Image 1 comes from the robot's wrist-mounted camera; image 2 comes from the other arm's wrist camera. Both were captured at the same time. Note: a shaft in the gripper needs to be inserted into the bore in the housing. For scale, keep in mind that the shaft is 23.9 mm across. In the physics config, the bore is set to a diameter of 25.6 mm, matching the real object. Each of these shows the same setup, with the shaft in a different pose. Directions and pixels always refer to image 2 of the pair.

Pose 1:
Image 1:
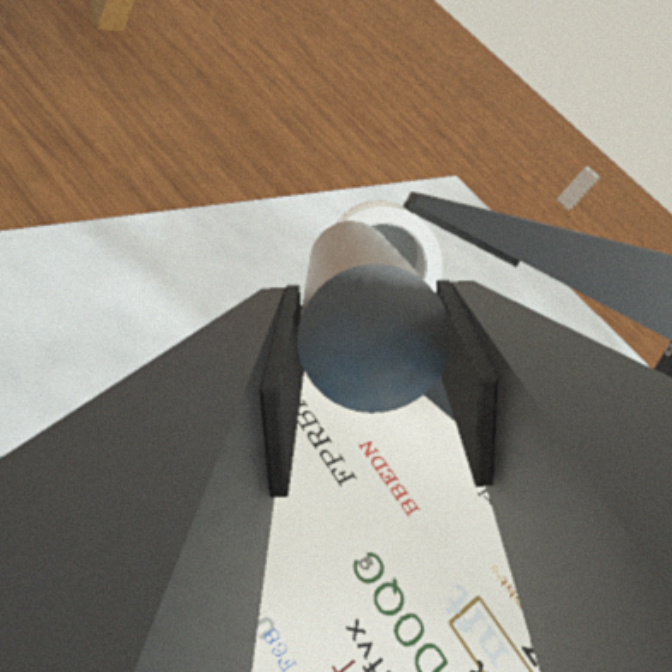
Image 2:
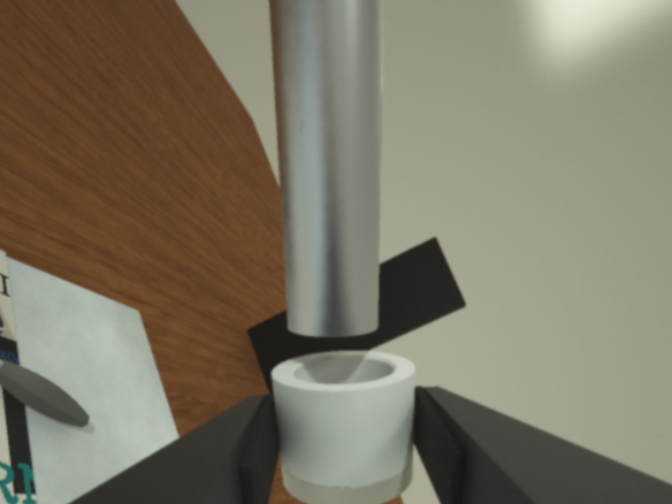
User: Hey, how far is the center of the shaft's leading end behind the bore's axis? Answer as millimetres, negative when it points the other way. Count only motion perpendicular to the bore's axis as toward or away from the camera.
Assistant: +9.9
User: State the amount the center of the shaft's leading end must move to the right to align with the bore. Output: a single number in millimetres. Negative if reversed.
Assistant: +2.2
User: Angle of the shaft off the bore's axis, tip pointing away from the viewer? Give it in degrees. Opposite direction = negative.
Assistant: +1.3
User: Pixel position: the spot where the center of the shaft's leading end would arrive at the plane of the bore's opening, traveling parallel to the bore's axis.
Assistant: (334, 358)

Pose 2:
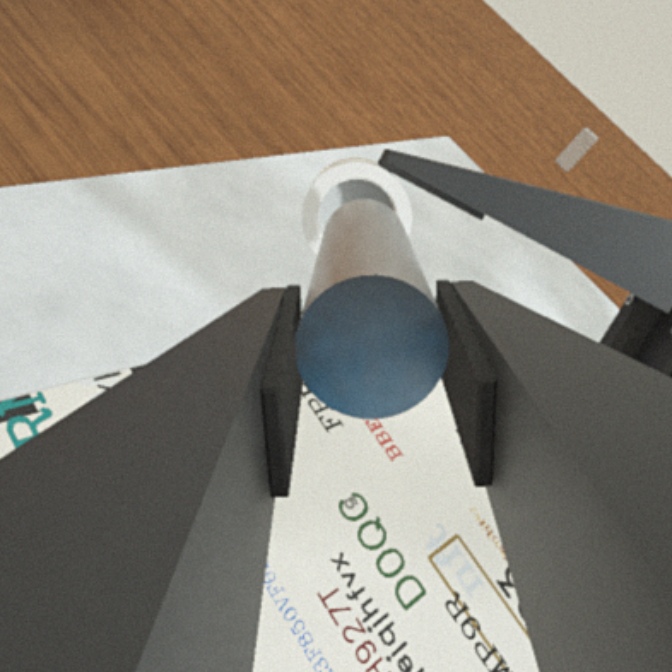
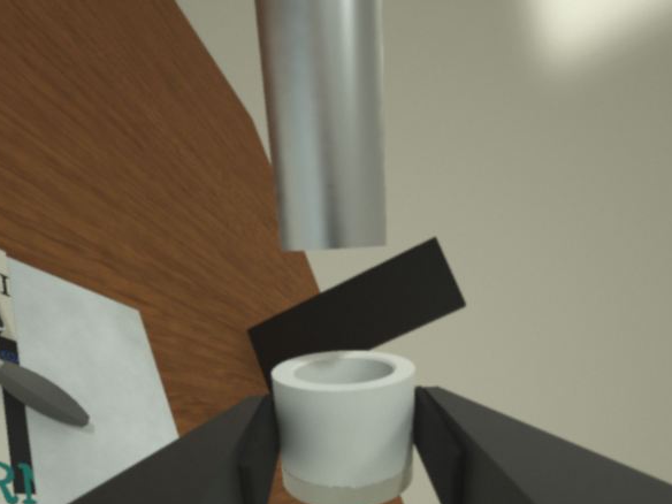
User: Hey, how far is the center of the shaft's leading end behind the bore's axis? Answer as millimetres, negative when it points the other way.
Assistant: -2.5
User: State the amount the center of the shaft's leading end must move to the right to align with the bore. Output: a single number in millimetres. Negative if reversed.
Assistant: +1.0
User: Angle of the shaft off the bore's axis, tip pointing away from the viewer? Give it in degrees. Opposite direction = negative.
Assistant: -0.5
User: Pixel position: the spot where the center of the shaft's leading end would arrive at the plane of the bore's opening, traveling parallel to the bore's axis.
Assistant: (339, 370)
